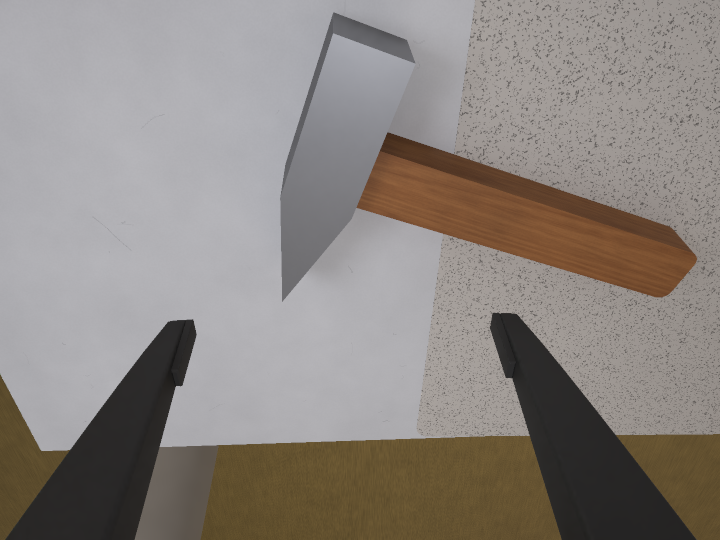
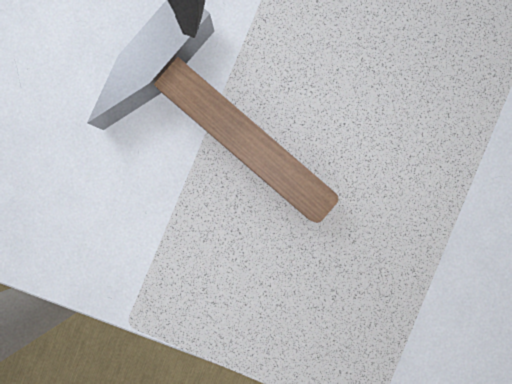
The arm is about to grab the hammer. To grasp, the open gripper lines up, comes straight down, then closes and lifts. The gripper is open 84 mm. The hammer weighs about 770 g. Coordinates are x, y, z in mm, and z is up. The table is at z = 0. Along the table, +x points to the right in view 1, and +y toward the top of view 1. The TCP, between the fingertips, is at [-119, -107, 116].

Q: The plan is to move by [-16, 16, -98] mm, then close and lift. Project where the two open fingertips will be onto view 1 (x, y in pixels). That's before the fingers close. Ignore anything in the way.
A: [194, 132] and [403, 130]

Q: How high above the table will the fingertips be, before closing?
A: 18 mm

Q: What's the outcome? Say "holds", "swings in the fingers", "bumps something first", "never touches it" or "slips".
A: holds
